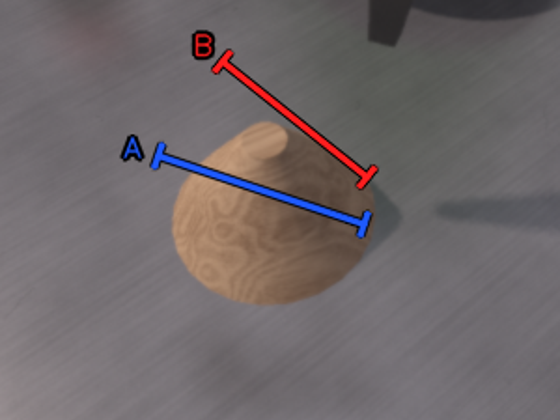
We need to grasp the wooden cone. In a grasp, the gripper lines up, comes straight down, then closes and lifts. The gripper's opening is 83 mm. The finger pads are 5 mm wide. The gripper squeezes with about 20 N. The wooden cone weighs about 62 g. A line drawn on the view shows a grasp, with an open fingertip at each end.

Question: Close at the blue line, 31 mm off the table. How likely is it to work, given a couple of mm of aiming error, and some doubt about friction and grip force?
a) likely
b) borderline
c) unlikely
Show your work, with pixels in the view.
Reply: Open fingertips: (158, 155) and (364, 224)
Way in: clear.
The fingers overlap it by 17 mm from their tips.
They meet a corner or a slope.
That's too steep for friction to hold.
Answer: c
